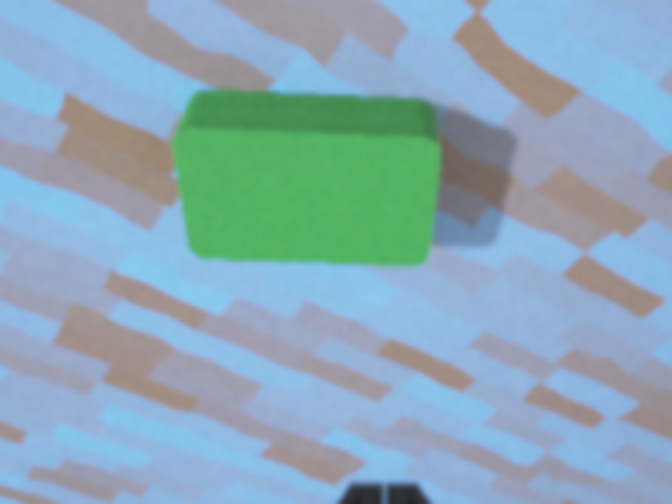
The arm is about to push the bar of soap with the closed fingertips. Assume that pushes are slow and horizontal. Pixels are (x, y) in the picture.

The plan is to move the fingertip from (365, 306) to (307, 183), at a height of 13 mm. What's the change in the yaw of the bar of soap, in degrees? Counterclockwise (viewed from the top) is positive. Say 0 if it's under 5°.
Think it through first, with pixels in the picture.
In the picture, it goes mostly up.
The center of mass is at (311, 181).
The push's line passes through the center of mass.
Pushing up, through the center of mass, slides it with almost no turn.
Answer: 0
